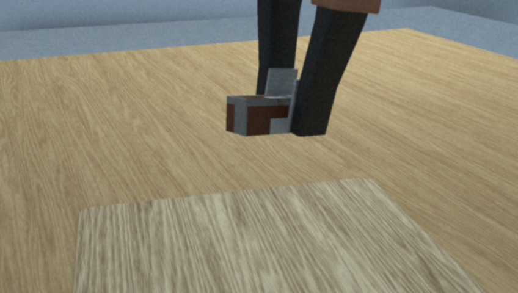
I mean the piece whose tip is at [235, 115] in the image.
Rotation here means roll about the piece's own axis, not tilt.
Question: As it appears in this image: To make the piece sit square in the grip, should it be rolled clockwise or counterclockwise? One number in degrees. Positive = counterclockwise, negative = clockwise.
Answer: -11
